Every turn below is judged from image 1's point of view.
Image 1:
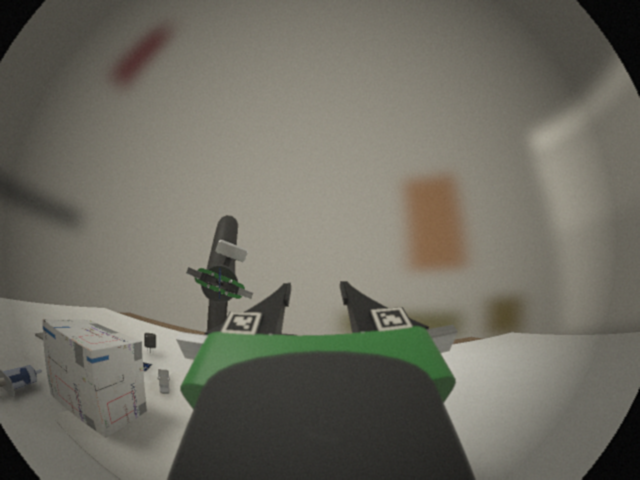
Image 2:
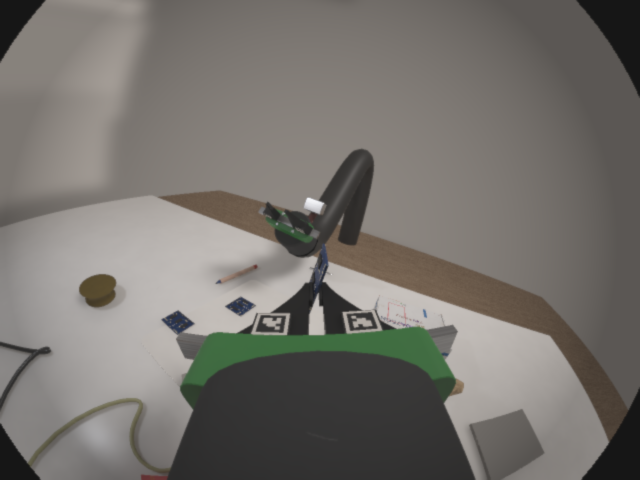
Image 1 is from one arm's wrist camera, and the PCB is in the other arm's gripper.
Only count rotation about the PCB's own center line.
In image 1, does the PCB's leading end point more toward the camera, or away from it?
toward
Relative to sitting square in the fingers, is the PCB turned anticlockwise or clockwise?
anticlockwise
